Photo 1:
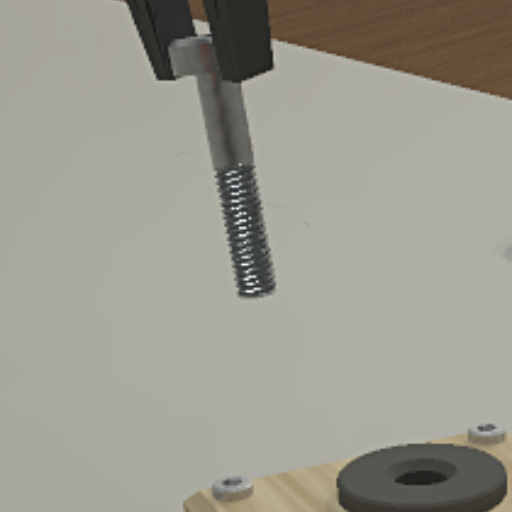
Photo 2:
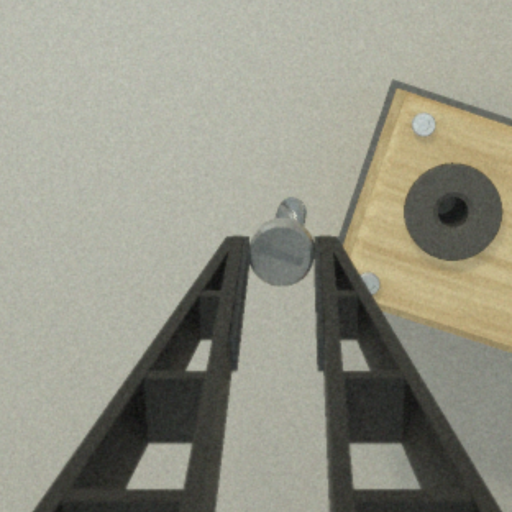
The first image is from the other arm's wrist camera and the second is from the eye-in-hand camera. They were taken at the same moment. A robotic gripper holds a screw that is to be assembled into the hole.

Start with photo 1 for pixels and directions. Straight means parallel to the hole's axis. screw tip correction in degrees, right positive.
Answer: -5.0

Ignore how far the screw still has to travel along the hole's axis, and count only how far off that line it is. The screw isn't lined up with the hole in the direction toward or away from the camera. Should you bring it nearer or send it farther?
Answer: Nearer

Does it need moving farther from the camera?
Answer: No.

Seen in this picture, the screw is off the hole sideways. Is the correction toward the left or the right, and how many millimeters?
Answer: Toward the right, 20.1 mm
